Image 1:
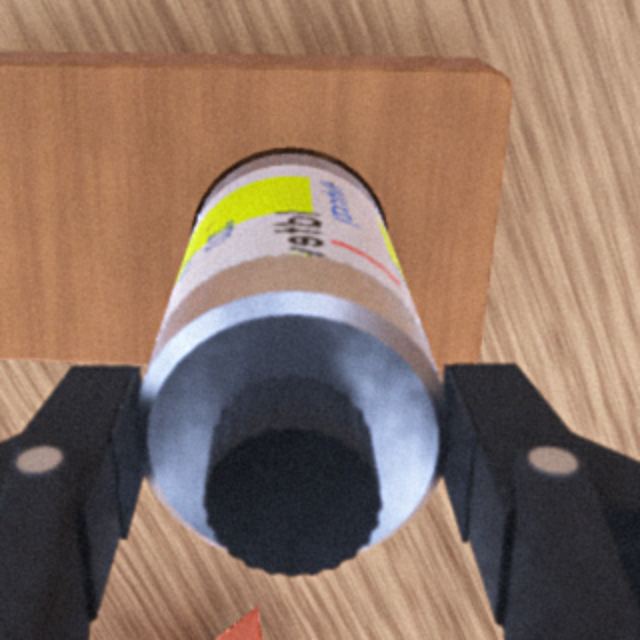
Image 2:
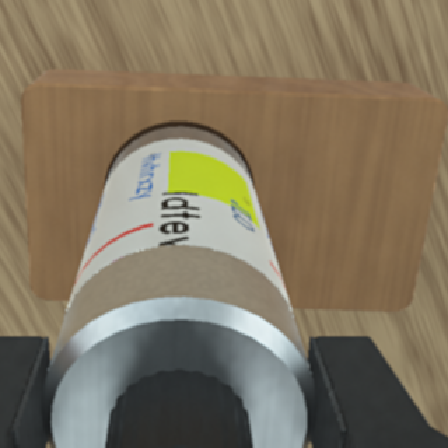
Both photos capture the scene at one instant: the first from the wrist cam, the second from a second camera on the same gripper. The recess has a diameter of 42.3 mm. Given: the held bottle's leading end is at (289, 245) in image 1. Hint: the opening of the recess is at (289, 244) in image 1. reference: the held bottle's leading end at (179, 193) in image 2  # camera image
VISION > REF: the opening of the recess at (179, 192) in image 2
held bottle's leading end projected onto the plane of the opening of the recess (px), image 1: (289, 244)
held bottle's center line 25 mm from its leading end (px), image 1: (289, 288)
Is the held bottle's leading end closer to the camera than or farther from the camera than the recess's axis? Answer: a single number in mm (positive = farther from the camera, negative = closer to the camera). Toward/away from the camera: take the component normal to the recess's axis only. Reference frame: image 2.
0.0
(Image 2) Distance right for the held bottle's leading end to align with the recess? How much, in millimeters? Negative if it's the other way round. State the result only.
0.0
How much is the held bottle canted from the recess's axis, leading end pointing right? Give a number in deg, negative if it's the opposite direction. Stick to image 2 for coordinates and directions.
0.0
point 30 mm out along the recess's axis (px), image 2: (179, 247)
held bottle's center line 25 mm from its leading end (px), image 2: (179, 238)
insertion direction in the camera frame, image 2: [0.00, -0.29, 0.96]
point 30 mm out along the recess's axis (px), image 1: (289, 299)
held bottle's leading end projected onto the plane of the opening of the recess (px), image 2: (179, 192)
